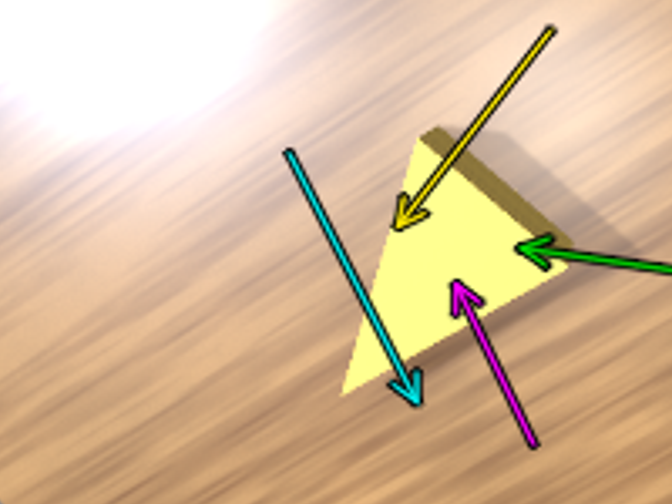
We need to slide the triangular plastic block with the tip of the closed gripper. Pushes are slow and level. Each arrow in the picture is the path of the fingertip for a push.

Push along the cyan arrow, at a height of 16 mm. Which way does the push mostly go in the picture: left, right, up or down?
down

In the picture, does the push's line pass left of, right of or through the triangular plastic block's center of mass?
Left of it

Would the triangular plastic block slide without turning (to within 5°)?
No.
